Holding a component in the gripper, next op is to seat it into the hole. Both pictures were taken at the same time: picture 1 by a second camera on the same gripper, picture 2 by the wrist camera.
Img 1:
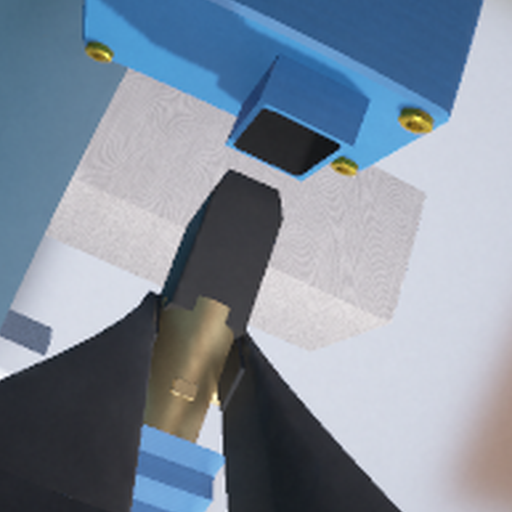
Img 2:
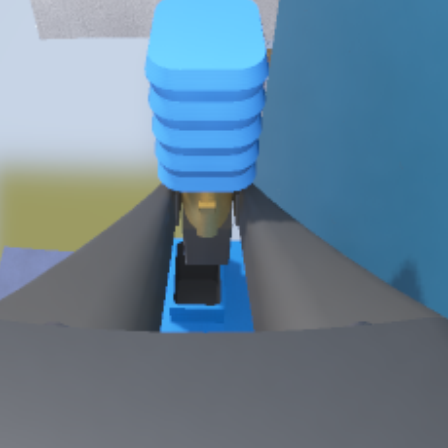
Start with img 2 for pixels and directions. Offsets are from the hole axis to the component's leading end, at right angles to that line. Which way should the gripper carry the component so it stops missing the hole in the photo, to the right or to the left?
It should carry it to the left.
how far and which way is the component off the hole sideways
3.1 mm right
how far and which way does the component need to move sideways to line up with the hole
3.1 mm left
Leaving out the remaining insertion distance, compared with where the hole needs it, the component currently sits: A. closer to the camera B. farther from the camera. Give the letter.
B
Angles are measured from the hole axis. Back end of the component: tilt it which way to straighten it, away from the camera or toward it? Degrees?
Away from the camera, 9°
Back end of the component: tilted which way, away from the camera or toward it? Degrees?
Toward the camera, 9°
